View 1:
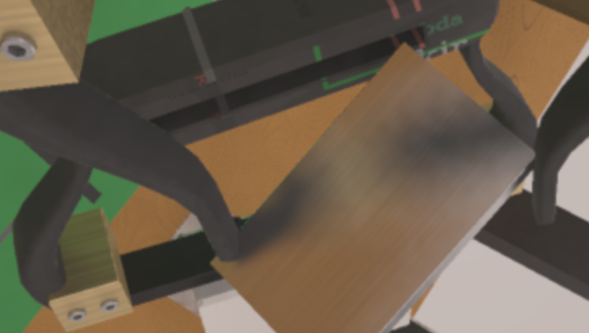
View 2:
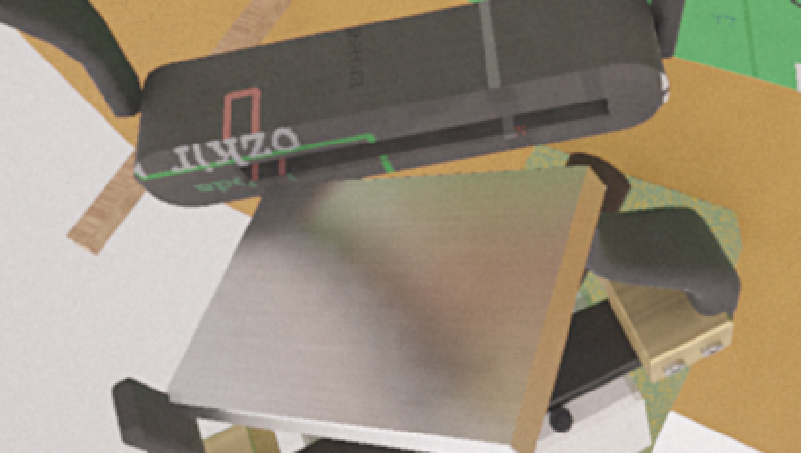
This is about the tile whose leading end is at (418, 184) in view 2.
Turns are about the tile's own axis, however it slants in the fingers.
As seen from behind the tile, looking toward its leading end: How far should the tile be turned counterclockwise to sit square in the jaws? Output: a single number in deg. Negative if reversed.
-17
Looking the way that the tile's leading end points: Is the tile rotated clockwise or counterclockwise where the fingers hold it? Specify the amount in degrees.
Counterclockwise, 17°
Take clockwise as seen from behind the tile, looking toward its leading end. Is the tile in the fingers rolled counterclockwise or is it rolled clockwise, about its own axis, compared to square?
Counterclockwise
